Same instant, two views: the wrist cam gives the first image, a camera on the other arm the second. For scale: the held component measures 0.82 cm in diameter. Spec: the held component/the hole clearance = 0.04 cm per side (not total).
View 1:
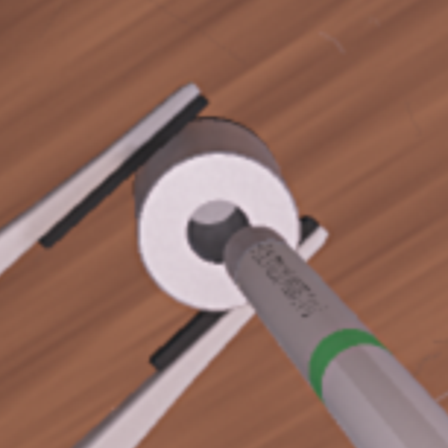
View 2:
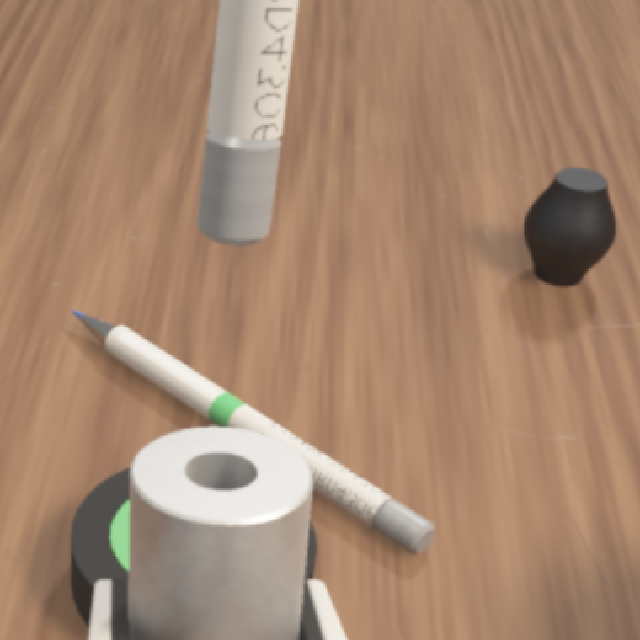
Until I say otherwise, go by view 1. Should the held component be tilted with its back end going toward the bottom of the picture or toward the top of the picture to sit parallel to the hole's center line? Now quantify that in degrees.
0°

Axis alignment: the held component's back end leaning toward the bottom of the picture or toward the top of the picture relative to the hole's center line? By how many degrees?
0°

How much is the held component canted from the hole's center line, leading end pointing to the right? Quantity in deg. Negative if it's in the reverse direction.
-6

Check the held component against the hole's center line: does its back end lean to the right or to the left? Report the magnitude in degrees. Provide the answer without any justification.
Right, 6°

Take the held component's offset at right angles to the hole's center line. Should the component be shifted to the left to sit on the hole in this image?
Yes

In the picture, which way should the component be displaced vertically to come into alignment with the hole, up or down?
Down

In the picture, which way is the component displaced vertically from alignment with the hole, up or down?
Up
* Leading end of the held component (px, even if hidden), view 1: (255, 255)
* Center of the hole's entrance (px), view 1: (218, 232)
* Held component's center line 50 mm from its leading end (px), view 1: (333, 350)
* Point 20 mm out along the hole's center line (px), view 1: (226, 260)
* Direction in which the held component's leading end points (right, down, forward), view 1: [-0.19, -0.15, 0.97]
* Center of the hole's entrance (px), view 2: (221, 471)
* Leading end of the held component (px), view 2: (232, 236)
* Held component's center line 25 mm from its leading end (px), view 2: (257, 10)
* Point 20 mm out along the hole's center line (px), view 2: (228, 321)
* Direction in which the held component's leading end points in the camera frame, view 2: [-0.07, 0.91, 0.42]
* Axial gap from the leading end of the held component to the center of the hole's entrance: 28.8 mm
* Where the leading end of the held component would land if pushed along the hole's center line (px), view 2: (221, 454)
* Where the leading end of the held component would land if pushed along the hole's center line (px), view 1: (241, 214)

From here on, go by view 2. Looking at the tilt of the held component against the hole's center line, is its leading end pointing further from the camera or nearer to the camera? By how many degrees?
Nearer, 4°
